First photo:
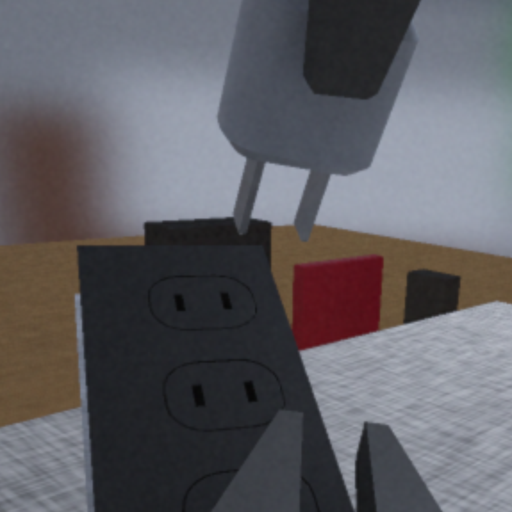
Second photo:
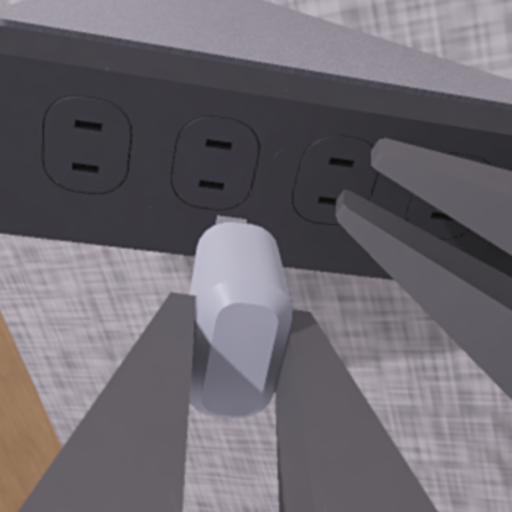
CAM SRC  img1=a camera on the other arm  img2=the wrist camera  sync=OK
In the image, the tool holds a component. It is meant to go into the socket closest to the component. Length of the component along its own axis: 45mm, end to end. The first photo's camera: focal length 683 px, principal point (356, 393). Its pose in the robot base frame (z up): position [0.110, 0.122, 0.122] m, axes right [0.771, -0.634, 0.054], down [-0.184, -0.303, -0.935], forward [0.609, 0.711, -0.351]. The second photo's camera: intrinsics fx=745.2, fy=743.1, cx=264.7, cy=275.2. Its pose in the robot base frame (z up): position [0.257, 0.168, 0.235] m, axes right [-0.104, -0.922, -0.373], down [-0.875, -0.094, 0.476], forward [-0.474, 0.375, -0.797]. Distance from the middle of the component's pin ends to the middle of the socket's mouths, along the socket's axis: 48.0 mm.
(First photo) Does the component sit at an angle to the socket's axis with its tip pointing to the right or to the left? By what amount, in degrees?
Left, 7°
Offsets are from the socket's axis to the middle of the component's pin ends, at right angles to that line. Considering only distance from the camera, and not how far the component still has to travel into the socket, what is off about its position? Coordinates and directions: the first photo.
It is too far from the camera
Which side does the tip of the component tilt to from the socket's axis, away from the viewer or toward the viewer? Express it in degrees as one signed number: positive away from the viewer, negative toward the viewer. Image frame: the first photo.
-3
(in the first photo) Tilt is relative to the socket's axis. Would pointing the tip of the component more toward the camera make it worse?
Yes
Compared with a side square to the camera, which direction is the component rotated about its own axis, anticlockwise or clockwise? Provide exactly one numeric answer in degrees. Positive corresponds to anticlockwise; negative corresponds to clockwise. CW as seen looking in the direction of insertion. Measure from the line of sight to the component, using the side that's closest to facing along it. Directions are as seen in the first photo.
21
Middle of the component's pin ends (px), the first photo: (270, 229)
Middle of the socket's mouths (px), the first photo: (224, 393)
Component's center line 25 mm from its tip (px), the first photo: (306, 108)
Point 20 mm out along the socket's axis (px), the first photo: (231, 333)
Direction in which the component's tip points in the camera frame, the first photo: [-0.33, 0.69, 0.64]
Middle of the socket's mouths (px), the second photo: (215, 165)
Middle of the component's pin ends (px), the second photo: (226, 246)
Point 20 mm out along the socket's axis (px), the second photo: (217, 202)
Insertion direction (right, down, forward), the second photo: [-0.08, -0.59, 0.80]
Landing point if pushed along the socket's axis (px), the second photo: (220, 148)
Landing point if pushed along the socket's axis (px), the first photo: (247, 393)
